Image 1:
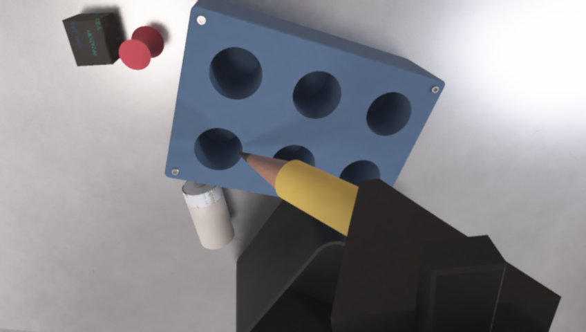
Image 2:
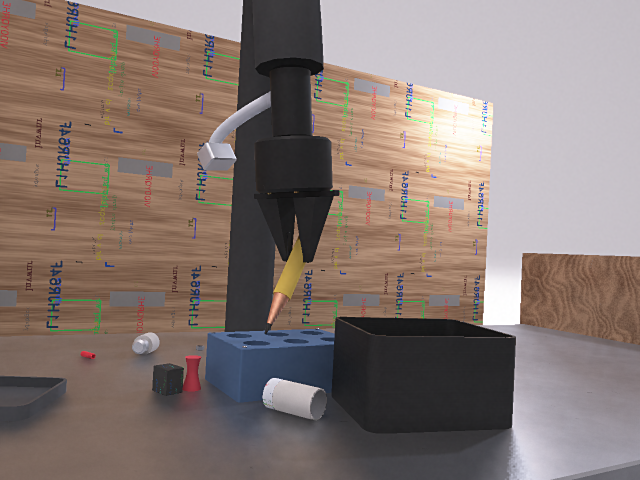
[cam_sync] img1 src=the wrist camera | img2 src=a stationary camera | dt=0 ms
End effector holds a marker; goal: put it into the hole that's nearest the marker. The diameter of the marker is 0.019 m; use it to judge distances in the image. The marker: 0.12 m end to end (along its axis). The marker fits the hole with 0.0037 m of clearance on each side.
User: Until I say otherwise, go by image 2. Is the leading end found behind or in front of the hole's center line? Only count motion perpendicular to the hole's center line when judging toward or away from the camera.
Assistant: Behind
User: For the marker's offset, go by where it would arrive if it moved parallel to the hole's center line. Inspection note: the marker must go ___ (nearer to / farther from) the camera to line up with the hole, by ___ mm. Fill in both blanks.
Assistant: Nearer to, 8.8 mm
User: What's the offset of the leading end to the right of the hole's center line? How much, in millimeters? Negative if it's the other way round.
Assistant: 7.9
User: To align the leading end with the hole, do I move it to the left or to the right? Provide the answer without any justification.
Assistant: Left
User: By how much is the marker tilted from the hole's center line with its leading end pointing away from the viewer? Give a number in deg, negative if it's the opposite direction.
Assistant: -28
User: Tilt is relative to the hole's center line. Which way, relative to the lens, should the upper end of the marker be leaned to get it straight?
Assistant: Toward the lens
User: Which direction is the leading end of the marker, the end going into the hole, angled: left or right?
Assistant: left
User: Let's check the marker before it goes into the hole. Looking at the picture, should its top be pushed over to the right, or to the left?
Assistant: Left
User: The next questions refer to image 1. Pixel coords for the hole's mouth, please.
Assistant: x=218, y=149
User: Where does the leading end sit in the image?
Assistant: x=240, y=153
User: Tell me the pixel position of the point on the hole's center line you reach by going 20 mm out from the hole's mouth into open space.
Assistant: x=216, y=168
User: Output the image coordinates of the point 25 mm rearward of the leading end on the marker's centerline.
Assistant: x=268, y=167
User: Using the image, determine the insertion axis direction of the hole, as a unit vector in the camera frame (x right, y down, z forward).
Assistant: [-0.14, -0.51, 0.85]
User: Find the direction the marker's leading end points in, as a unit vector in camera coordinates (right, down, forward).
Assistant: [-0.66, -0.31, 0.69]
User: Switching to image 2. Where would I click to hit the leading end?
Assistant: x=265, y=333
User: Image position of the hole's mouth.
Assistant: x=256, y=343
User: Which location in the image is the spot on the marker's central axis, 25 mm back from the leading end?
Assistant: x=274, y=311
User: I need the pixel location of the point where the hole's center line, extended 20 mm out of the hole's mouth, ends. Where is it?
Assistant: x=257, y=322
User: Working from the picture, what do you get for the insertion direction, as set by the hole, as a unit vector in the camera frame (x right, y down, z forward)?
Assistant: [-0.05, 1.00, -0.02]
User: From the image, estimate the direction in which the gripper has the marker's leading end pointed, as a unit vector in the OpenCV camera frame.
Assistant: [-0.34, 0.81, -0.49]
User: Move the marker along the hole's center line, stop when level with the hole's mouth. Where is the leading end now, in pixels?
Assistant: x=264, y=341
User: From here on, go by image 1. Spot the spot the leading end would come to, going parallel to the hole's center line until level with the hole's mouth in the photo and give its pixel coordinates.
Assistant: x=239, y=146
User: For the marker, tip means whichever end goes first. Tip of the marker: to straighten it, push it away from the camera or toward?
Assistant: Toward
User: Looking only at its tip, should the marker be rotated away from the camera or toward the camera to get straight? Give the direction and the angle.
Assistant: Toward the camera, 11°
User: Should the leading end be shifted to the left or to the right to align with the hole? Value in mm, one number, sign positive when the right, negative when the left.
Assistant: -11.6
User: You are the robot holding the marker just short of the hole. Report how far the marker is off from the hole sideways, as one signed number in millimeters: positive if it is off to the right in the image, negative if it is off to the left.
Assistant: +11.6 mm
